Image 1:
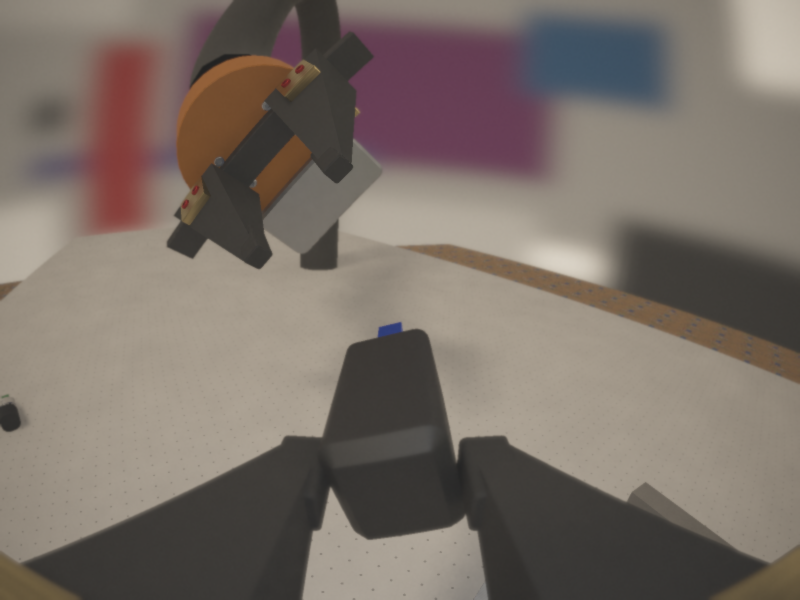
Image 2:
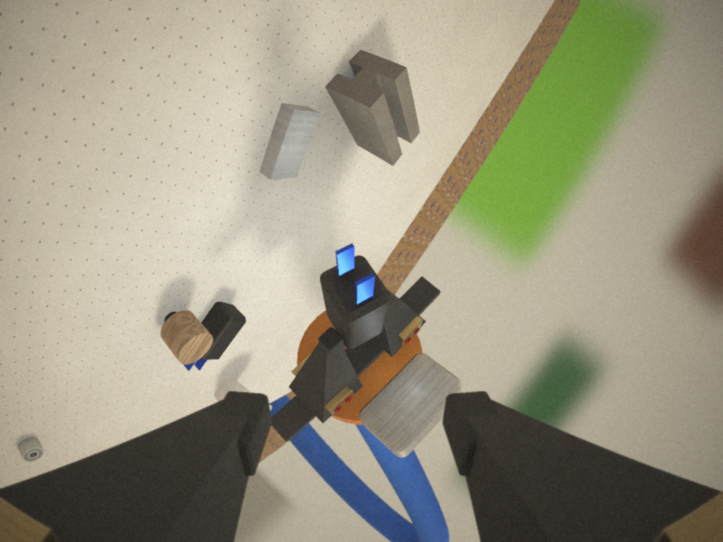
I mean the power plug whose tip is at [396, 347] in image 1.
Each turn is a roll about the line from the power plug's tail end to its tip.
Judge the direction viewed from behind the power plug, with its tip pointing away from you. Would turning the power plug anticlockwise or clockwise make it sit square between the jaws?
Clockwise

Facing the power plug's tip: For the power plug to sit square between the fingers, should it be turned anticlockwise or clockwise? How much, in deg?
14° anticlockwise

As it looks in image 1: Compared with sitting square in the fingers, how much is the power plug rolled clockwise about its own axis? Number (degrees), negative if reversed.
-14

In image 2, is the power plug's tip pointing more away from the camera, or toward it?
Toward
